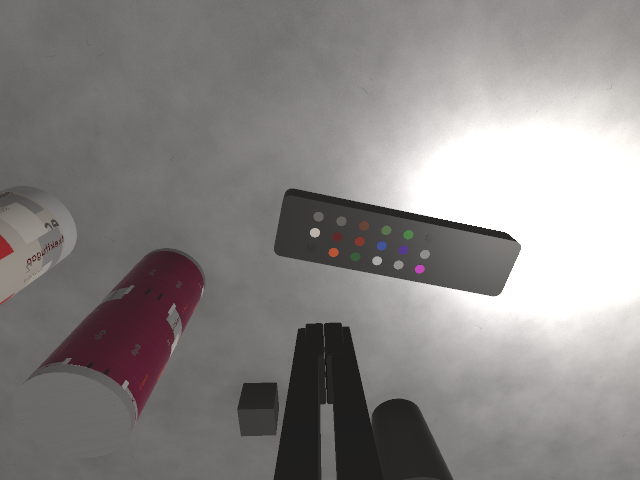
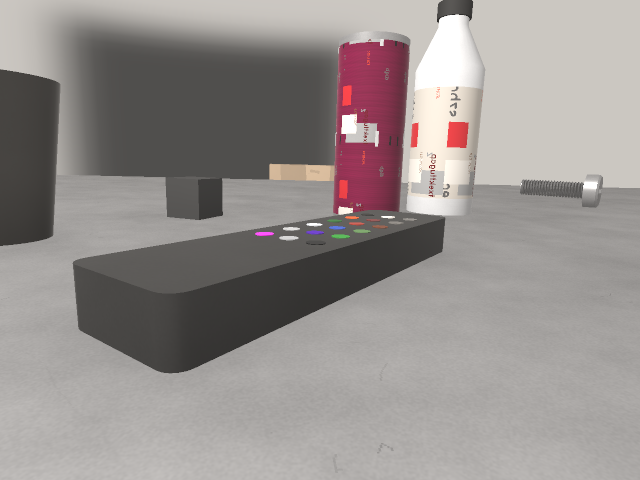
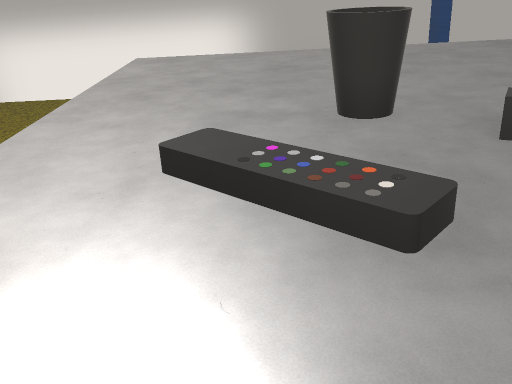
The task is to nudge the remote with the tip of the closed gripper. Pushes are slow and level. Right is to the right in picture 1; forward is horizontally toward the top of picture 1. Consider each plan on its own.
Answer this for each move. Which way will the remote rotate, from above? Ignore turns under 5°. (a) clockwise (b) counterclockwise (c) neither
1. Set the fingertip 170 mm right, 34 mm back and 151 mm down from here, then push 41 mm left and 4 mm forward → c
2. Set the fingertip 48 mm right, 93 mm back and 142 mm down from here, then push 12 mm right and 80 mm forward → b
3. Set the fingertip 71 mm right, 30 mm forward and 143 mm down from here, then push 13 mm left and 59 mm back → a
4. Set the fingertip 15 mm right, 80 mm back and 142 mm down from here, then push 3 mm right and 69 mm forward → a
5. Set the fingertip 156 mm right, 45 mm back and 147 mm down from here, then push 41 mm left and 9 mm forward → c
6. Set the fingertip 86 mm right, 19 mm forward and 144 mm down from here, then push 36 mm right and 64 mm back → a
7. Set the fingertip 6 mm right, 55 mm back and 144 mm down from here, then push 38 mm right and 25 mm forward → a
